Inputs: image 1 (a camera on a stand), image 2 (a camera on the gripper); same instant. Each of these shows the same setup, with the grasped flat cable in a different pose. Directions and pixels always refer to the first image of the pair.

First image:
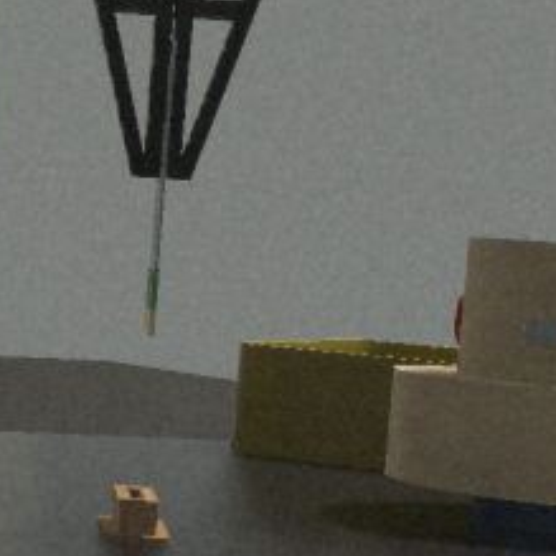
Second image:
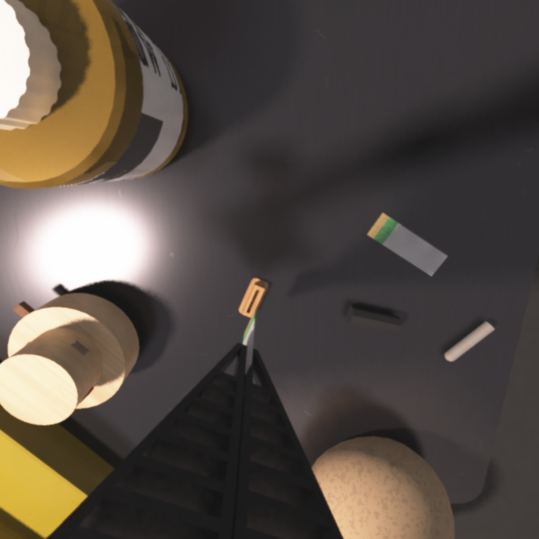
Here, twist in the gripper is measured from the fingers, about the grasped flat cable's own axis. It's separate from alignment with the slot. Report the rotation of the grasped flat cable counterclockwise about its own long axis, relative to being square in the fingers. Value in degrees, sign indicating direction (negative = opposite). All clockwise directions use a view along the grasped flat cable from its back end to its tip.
0

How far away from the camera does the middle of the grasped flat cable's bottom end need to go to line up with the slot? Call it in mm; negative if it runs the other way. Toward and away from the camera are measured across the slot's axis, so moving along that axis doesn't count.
0.0

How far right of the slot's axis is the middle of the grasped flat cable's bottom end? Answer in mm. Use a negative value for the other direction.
0.0

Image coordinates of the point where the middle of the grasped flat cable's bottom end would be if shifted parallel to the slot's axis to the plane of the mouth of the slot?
(135, 493)

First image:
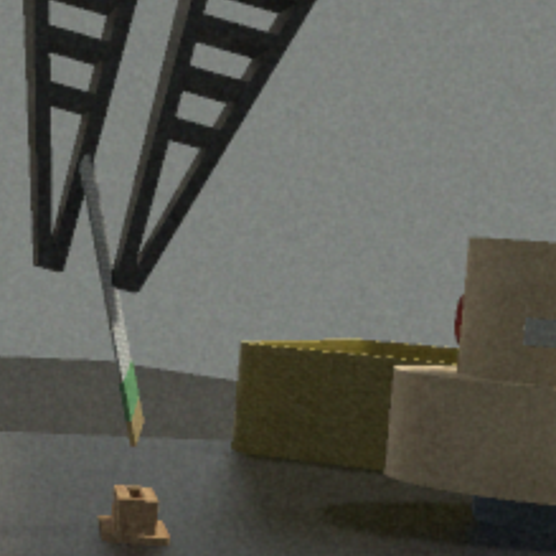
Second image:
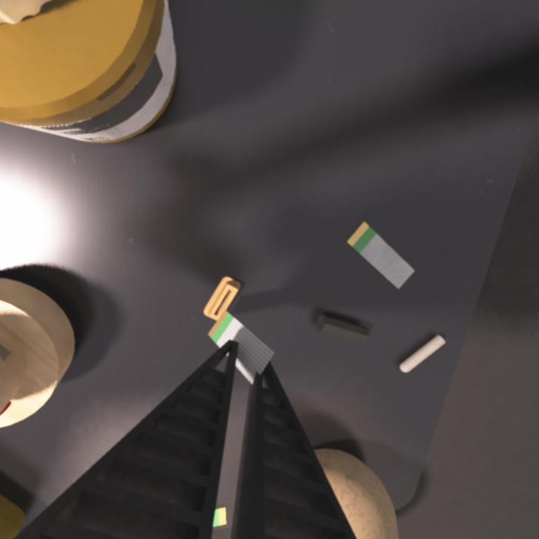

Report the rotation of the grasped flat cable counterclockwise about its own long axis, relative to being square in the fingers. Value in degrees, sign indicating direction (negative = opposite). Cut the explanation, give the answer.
-14

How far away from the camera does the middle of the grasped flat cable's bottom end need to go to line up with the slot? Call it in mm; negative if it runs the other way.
-6.9

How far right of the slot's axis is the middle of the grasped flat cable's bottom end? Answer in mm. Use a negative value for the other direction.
-0.5

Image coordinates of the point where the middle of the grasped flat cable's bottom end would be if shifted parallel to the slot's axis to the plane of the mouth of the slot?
(132, 487)
